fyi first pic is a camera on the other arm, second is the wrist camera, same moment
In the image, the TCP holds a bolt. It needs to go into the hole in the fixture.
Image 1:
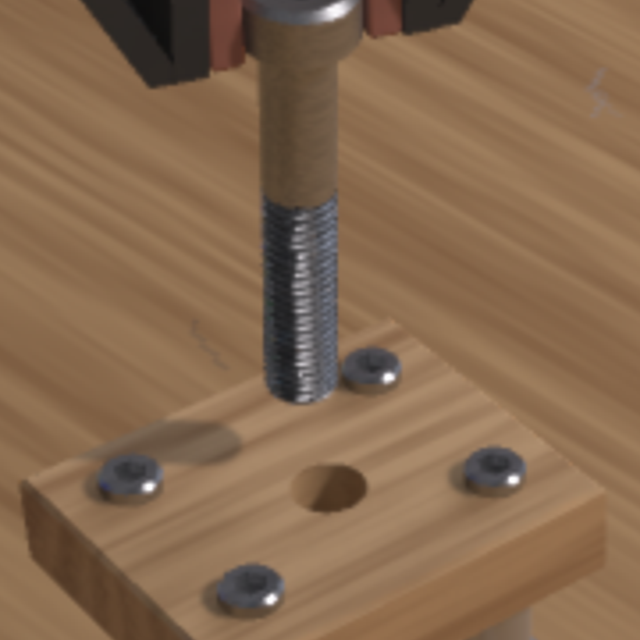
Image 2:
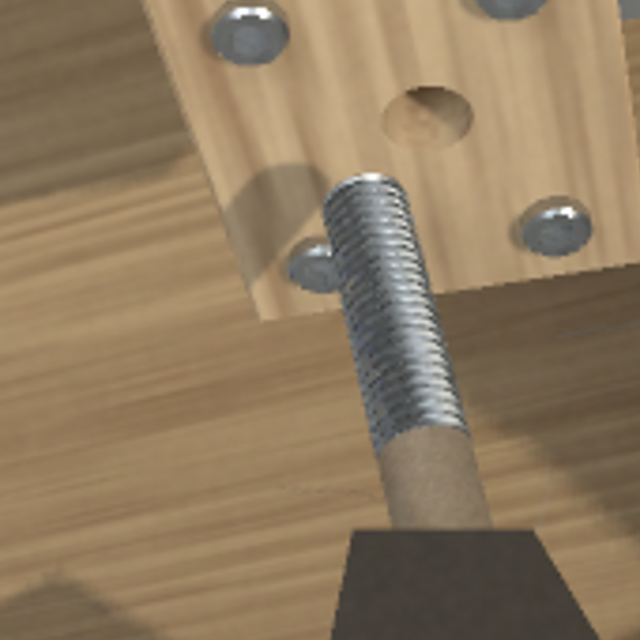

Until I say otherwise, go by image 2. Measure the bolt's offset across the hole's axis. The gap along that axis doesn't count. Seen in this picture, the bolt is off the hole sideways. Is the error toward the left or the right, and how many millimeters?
Toward the left, 4.0 mm
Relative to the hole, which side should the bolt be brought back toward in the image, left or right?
Right
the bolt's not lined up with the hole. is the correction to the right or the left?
to the right
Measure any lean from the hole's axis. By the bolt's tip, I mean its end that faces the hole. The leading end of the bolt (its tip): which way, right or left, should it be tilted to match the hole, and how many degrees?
Right, 7.4°
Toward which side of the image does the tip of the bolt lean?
Left
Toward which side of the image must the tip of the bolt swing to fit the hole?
Right
